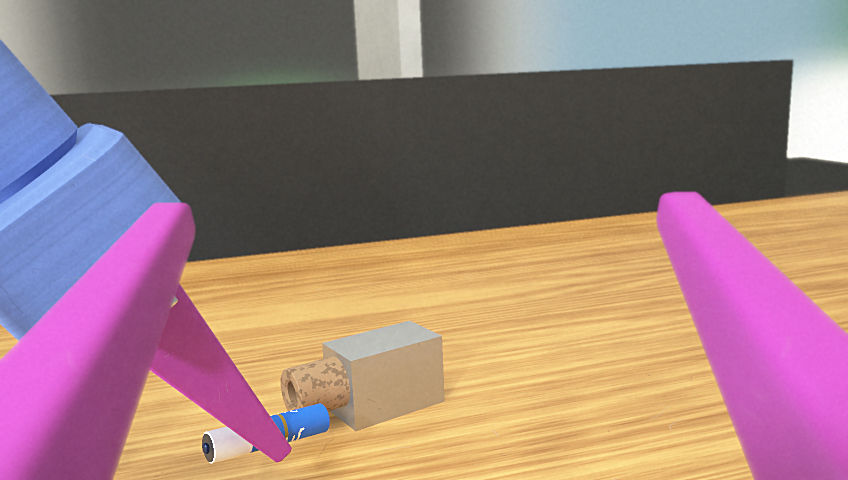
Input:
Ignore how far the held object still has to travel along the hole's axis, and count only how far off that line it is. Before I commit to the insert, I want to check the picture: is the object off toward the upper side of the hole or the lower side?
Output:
It's off toward the lower side in the picture.

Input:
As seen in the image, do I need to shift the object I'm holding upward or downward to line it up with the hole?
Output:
upward

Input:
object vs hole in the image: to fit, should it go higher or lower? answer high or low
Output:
high

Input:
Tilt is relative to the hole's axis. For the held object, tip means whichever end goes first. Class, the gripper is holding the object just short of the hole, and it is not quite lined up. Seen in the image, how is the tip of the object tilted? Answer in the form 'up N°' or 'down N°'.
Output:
down 3°

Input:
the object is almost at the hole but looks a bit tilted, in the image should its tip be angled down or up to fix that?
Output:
its tip should be angled up.

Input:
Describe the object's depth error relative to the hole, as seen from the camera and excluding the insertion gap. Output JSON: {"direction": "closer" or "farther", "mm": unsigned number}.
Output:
{"direction": "closer", "mm": 39}

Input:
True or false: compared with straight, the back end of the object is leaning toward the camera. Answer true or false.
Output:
true

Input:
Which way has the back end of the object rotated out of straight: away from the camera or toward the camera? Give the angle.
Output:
Toward the camera, 7°
